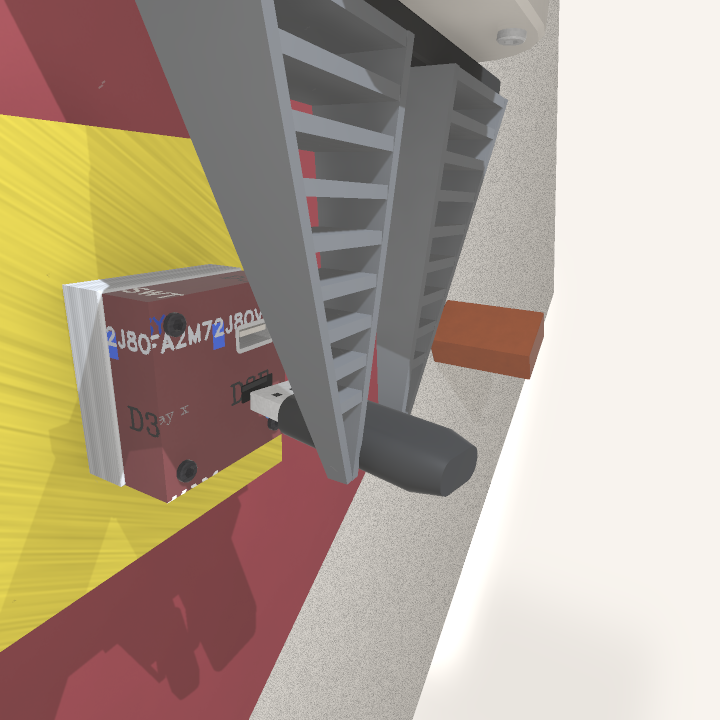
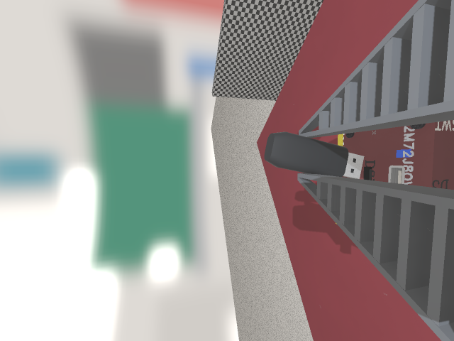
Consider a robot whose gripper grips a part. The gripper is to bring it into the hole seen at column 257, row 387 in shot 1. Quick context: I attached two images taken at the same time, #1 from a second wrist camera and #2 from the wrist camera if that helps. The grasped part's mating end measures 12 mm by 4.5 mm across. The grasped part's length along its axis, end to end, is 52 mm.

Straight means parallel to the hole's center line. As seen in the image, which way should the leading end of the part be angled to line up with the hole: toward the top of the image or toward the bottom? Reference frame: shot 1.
bottom

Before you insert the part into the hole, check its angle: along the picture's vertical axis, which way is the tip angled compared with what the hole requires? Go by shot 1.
Up

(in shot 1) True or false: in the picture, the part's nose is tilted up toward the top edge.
True

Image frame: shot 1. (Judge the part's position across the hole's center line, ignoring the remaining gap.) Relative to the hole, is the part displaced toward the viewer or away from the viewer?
Toward the viewer

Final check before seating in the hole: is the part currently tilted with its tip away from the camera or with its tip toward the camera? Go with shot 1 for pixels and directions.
It is tilted with its tip 10.3° away from the camera.

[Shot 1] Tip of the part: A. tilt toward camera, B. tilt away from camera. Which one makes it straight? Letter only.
A
